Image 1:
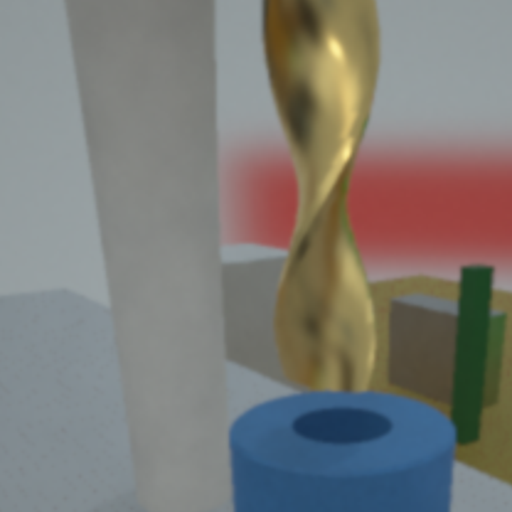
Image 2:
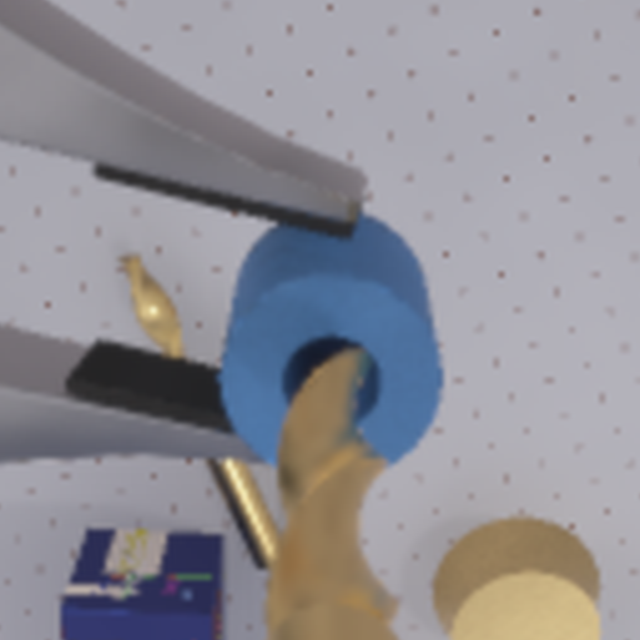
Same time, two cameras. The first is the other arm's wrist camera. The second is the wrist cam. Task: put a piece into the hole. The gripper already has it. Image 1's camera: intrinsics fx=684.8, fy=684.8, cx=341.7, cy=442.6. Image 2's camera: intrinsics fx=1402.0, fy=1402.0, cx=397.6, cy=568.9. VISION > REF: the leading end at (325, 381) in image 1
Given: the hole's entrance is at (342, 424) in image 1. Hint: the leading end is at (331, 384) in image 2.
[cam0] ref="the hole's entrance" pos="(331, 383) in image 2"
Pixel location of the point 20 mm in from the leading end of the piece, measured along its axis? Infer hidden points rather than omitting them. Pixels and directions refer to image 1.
(323, 183)
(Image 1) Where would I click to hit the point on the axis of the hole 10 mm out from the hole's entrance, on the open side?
(342, 336)
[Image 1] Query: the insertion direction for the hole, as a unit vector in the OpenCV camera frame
[0.00, 0.92, 0.39]
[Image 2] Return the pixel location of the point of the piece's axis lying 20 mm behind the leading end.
(332, 462)
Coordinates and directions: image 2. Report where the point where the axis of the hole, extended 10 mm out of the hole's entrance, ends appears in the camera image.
(331, 418)
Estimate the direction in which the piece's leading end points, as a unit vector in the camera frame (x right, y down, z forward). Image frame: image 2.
[-0.04, -0.49, 0.87]
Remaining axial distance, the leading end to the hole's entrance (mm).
5.1 mm
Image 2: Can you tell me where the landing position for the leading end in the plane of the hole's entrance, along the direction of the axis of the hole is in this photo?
(331, 367)
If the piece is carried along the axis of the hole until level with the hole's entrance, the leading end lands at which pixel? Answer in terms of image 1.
(325, 425)
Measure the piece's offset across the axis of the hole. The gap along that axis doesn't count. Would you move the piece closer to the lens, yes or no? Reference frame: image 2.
No
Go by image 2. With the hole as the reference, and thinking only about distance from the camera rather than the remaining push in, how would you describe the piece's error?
Closer to the camera than the target
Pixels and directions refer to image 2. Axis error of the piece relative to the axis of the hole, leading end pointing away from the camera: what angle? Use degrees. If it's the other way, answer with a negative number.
0
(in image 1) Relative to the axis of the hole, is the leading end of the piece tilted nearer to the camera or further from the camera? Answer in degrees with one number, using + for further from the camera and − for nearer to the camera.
0
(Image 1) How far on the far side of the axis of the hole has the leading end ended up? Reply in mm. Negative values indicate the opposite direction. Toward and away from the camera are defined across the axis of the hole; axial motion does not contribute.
-0.4
